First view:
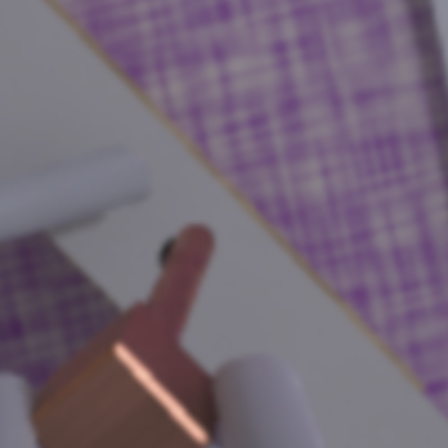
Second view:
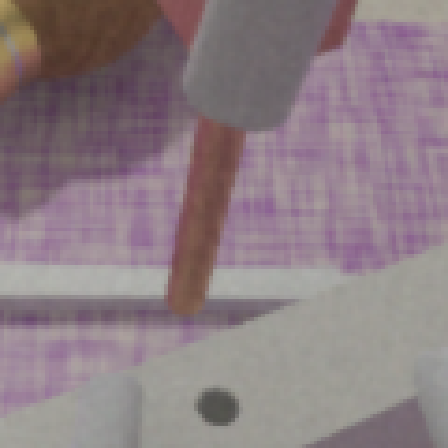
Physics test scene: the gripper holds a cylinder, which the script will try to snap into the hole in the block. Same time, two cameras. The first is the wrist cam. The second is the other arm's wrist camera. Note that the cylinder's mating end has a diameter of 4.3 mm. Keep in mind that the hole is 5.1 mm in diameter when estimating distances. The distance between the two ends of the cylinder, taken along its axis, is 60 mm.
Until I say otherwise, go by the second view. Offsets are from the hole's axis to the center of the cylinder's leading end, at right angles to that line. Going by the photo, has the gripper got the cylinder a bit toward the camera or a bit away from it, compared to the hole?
A bit toward the camera, 1.2 mm.
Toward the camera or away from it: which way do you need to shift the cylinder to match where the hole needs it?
Away
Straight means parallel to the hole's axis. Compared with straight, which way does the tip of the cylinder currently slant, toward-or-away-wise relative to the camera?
Away from the camera
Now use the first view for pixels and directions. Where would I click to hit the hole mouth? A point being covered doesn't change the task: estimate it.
(180, 258)
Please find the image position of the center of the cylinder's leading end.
(196, 242)
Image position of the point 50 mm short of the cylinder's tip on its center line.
(132, 392)
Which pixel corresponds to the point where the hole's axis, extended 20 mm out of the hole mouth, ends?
(212, 295)
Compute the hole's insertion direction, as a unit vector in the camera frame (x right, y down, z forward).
[-0.05, -0.21, 0.98]
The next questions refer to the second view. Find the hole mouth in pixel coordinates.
(218, 406)
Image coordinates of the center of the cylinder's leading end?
(185, 297)
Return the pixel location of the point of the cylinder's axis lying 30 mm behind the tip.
(218, 145)
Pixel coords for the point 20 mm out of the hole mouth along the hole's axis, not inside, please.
(242, 288)
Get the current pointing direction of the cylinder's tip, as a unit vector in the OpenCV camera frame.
[-0.07, 0.43, 0.90]
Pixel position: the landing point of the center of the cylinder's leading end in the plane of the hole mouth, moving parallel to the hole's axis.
(168, 405)
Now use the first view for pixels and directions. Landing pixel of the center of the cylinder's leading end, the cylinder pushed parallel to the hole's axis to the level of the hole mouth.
(167, 212)
